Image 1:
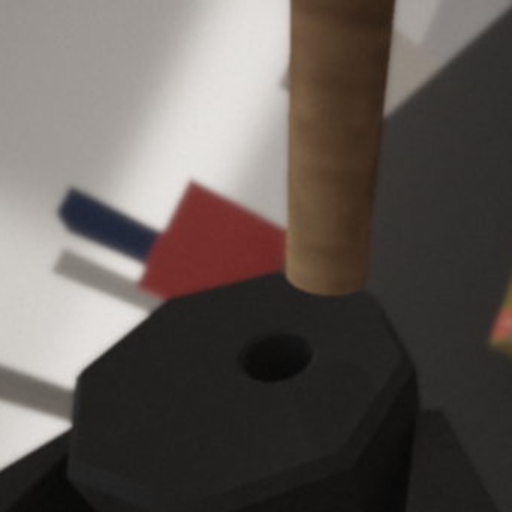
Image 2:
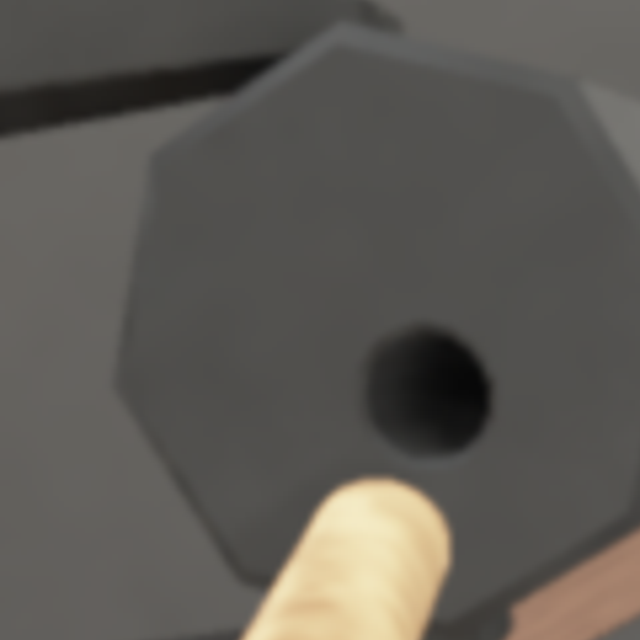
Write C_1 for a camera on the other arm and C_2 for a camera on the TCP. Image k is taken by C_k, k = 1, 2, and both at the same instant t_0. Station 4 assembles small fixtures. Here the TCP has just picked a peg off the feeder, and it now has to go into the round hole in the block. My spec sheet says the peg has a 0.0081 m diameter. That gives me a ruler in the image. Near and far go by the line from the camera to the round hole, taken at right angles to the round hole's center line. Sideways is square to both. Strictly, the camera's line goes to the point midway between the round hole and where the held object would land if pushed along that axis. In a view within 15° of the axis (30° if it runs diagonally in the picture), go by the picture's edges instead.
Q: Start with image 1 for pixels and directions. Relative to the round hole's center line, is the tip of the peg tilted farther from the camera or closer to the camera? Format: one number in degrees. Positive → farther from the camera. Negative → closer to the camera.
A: -2.4

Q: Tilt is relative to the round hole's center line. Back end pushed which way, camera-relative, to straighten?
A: Toward the camera.

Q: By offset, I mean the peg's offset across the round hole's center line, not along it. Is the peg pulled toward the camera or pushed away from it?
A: pulled

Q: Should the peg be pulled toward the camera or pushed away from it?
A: pushed

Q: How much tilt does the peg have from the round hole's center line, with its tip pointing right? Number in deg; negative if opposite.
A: -14.1

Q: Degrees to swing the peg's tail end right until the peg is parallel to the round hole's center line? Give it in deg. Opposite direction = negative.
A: -14.1
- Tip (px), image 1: [326, 274]
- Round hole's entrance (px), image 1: [277, 353]
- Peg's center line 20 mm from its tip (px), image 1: [339, 62]
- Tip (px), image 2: [381, 546]
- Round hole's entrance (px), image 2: [426, 397]
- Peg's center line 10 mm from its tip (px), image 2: [352, 605]
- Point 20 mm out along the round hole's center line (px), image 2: [317, 421]
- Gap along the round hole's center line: 11.5 mm
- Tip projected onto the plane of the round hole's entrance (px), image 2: [437, 521]
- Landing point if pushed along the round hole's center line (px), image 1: [344, 356]
